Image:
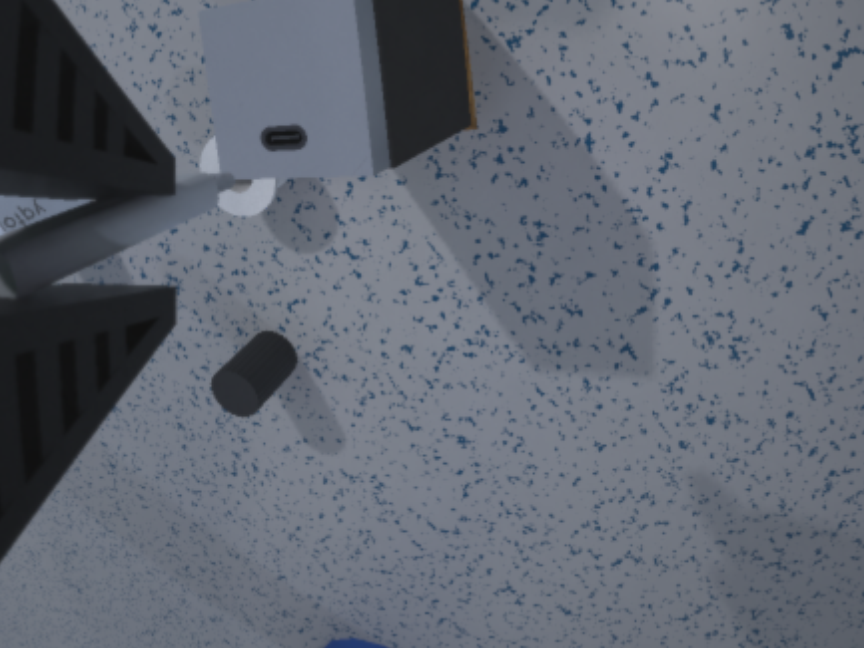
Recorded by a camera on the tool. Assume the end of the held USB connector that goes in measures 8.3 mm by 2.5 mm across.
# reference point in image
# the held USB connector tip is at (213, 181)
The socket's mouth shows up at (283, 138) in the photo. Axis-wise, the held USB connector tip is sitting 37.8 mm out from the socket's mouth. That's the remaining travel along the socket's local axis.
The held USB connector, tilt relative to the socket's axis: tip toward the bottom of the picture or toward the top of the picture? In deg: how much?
0°

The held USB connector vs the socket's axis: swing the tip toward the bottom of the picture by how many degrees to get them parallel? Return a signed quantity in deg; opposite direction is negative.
0

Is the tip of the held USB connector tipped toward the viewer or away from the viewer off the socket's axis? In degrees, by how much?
0°

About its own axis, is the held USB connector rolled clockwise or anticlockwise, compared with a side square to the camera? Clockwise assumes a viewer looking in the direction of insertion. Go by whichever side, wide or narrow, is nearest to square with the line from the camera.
Clockwise

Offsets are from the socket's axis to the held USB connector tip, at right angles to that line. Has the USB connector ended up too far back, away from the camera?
No

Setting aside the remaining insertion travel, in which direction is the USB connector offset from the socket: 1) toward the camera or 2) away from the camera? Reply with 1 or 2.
1

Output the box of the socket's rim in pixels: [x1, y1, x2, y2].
[265, 130, 301, 145]

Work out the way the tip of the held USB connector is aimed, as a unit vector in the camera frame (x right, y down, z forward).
[0.45, -0.29, 0.84]

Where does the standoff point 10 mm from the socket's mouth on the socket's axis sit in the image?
(257, 146)

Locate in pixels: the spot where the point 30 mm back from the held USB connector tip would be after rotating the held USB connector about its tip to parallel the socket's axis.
(68, 238)

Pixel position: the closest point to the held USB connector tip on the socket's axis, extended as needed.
(166, 177)
